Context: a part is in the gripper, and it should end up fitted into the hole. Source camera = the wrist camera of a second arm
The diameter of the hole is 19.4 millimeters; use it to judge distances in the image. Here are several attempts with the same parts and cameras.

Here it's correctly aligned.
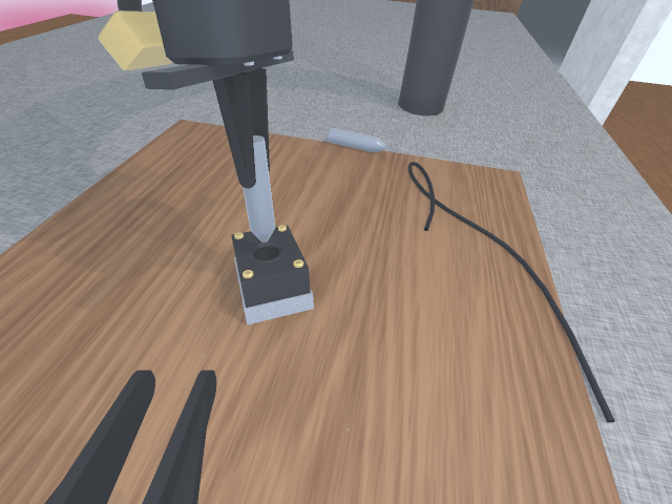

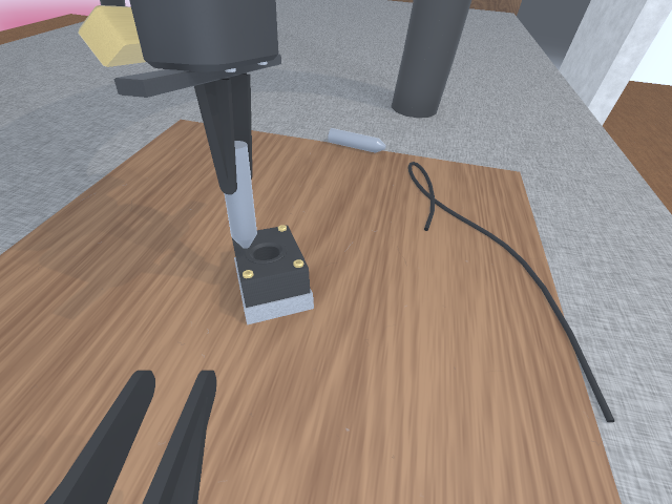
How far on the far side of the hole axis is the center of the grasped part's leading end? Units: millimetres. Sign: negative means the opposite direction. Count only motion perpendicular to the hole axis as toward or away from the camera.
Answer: -2
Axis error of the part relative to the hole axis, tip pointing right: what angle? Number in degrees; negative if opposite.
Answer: -2

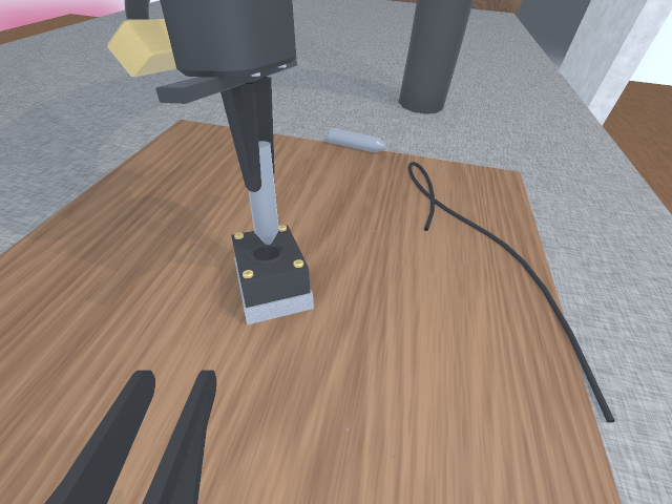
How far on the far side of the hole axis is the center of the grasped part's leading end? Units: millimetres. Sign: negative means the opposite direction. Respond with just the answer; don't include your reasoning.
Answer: 5
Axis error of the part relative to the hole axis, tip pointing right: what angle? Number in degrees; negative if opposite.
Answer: -1

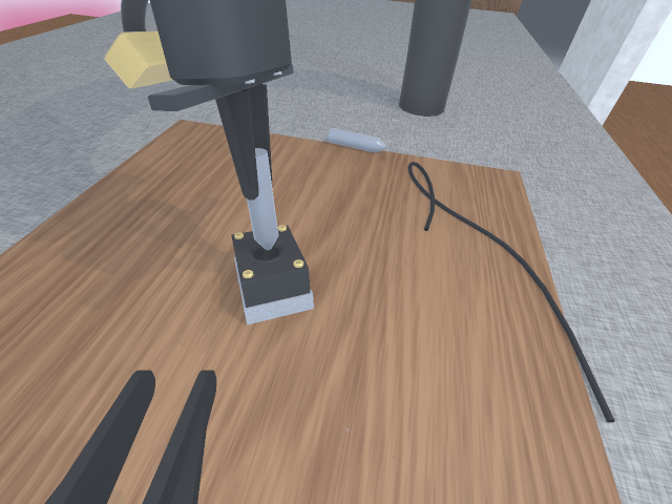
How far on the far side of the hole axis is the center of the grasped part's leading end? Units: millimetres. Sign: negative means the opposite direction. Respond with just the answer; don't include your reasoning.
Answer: 3
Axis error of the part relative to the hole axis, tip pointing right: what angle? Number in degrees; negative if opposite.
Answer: 1

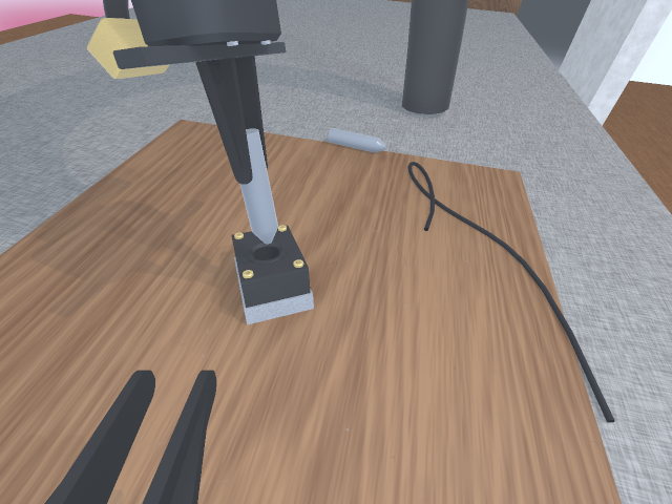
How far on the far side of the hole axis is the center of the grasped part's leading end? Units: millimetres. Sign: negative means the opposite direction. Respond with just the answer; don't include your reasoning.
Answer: -15
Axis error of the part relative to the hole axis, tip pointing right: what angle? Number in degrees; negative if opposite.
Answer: 4

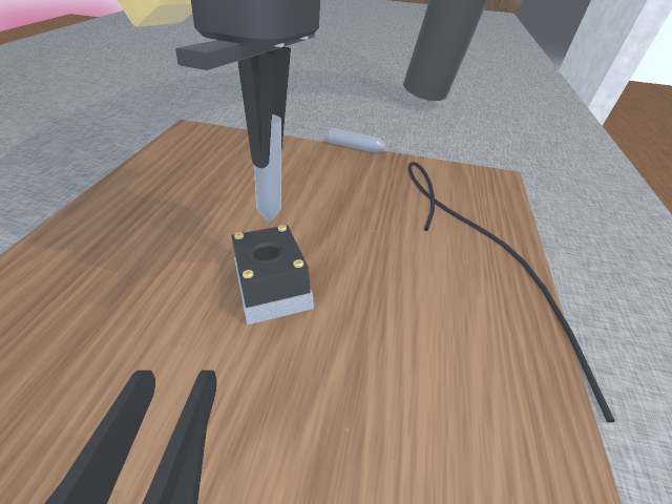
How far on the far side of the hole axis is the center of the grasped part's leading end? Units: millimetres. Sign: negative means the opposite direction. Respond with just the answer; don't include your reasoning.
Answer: 9
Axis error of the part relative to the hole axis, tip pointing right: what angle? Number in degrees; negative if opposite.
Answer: -5

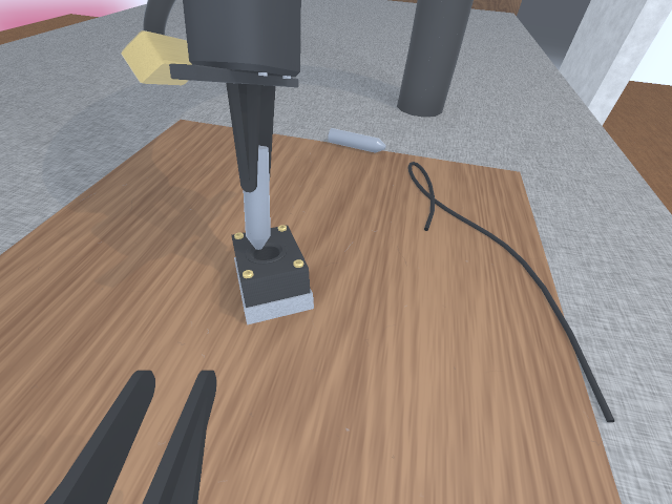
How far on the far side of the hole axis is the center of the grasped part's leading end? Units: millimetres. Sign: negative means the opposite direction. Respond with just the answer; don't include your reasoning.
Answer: 3
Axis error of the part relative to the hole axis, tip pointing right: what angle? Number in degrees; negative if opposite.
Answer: -6
